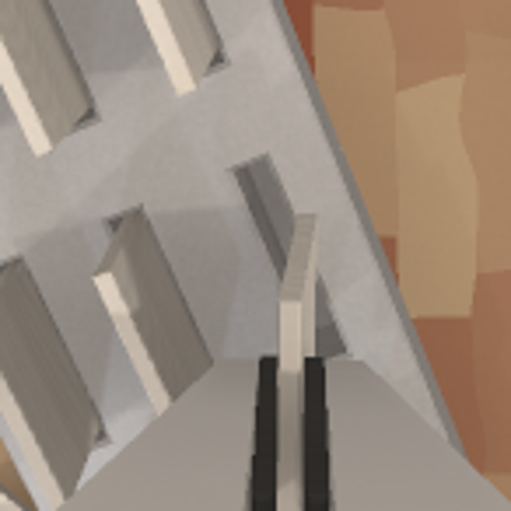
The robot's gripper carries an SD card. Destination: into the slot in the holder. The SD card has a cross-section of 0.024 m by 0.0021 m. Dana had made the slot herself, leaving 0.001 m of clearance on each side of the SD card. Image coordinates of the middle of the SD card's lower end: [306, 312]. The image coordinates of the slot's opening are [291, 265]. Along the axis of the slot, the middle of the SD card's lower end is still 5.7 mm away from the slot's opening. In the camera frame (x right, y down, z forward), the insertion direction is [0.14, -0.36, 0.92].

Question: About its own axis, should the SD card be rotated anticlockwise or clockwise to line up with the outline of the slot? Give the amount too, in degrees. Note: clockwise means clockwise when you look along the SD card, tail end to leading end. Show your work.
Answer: Across its leading end, its midline runs from [297, 312] to [315, 313]
Matched to the slot, that would run from [297, 315] to [314, 309]
So it's rolled about 23° clockwise
Answer: 23° anticlockwise

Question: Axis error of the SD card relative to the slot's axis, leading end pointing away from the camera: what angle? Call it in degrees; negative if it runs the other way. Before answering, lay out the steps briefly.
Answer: Leading end at [306, 312]
30 mm back along its center line: [289, 415]
If it were straight, that would be at [299, 419]
The difference has a component of 2.6 px nearer to the camera
At about 9.57 px/mm, that's 2.6 / 9.57 = 0.3 mm
Its tail end leans asin(0.3 / 30) = 1° that way, so its leading end points further from the camera
Answer: 1

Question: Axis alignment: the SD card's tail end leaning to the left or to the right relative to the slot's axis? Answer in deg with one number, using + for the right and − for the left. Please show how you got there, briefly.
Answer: Leading end at [306, 312]
30 mm back along its center line: [289, 415]
If it were straight, that would be at [299, 419]
The difference has a component of 10.9 px to the left
At about 10.56 px/mm, that's 10.9 / 10.56 = 1.0 mm
Its tail end leans asin(1.0 / 30) = 2° that way, so its leading end points to the right
Answer: -2

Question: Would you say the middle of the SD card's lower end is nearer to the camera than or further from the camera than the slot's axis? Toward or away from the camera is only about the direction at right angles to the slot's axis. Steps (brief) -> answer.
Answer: Leading end at [306, 312], slot at [291, 265]
Gap along the axis ≈ 5.7 mm
Pushed straight in, it lands at [307, 296]
Its miss has a component of 30.7 px further from the camera
Scale that way ≈ 7.96 px/mm
Offset = 30.7 / 7.96 = 3.9 mm
Answer: further
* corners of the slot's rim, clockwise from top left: [232, 172], [265, 159], [347, 354], [315, 365]
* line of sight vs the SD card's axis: 19°
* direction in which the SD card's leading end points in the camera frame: [0.17, -0.34, 0.92]
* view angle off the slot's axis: 18°
